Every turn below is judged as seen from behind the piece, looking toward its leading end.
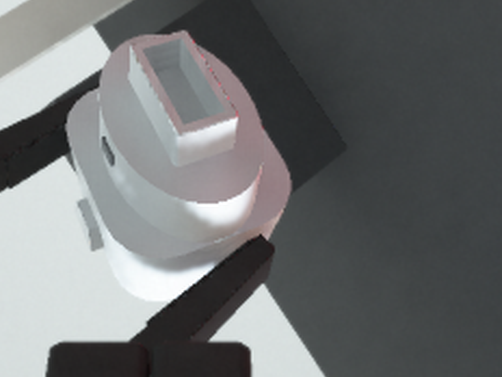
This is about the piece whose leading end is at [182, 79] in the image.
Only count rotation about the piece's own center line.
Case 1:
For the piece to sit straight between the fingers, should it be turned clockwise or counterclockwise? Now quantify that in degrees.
Clockwise, 17 deg
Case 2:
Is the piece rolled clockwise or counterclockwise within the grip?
Counterclockwise
